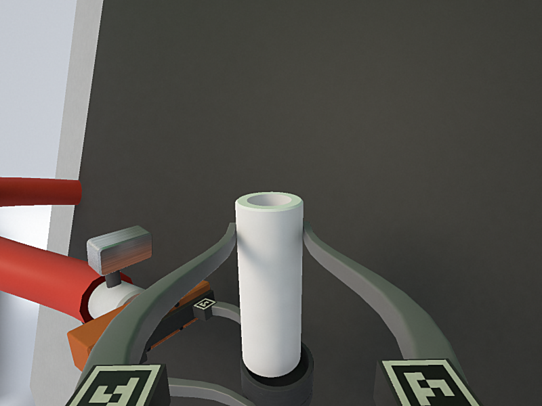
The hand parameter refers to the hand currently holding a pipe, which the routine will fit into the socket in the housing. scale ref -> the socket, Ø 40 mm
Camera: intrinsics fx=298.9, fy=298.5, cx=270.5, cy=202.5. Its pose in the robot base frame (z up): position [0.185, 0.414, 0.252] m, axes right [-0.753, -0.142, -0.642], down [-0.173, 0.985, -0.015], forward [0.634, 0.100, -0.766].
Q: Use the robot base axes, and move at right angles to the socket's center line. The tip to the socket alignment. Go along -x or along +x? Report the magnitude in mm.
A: -x, 6 mm
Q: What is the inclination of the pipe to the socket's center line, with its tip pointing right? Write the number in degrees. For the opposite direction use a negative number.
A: 0
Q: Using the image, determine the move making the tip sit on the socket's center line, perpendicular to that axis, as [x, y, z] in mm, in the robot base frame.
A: [-5.8, 0.3, 1.4]
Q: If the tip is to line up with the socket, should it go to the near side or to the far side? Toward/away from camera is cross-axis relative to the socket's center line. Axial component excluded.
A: near side
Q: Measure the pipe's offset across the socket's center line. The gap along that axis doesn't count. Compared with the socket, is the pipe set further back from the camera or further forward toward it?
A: Further back
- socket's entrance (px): (276, 359)
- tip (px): (271, 353)
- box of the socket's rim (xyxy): [245, 336, 309, 386]
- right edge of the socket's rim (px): (308, 358)
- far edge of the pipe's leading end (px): (271, 333)
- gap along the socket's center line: 0 mm
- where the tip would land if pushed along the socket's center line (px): (271, 353)
